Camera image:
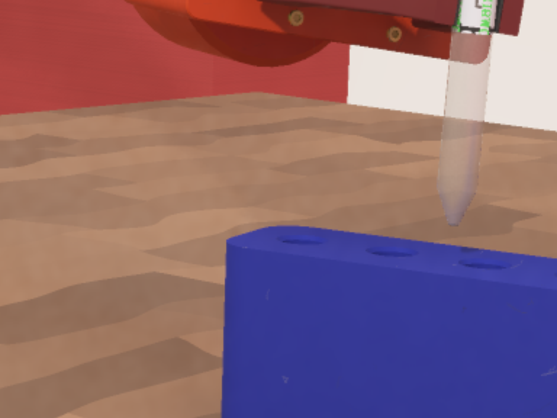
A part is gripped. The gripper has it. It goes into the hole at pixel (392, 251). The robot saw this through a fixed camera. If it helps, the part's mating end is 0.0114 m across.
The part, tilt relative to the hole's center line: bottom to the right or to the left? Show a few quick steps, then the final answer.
Bottom at [453, 225]
50 mm back along its center line: [471, 44]
If it were straight, that would be at [464, 44]
The difference has a component of 6.9 px to the right
At about 3.63 px/mm, that's 6.9 / 3.63 = 1.9 mm
Its rear end leans asin(1.9 / 50) = 2° that way, so its bottom points to the left
Answer: left
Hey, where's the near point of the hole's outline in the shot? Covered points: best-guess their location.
[391, 255]
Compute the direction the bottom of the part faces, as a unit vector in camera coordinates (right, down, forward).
[-0.10, 0.96, 0.26]
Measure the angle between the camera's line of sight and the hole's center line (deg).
80 degrees
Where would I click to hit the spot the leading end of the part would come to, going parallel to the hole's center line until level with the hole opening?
[451, 259]
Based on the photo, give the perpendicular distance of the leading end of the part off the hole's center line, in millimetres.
18.5 mm
